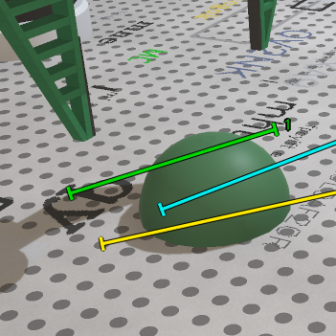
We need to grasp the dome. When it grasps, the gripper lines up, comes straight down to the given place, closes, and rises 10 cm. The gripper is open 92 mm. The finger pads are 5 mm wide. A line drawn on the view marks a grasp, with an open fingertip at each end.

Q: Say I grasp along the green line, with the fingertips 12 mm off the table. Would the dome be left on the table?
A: Yes
